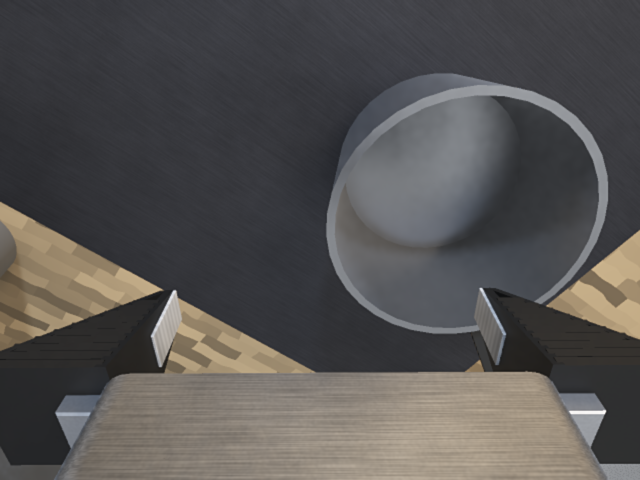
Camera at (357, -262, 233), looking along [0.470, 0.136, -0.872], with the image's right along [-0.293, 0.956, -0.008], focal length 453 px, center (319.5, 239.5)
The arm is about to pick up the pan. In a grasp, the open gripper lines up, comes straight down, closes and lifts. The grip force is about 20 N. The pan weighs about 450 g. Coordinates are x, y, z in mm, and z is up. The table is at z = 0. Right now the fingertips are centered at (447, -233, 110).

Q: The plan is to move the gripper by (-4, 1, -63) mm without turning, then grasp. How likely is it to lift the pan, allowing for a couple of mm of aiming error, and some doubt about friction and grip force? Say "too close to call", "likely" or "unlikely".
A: likely

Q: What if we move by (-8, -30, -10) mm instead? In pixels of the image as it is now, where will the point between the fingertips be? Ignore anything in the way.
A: (249, 246)

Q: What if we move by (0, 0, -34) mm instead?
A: (326, 252)

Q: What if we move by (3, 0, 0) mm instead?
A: (324, 309)

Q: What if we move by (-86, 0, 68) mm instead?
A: (545, 101)

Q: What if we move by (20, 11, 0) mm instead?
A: (339, 353)

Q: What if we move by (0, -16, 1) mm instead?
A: (280, 293)

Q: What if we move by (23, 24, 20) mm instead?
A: (375, 411)

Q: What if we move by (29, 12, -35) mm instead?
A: (331, 312)
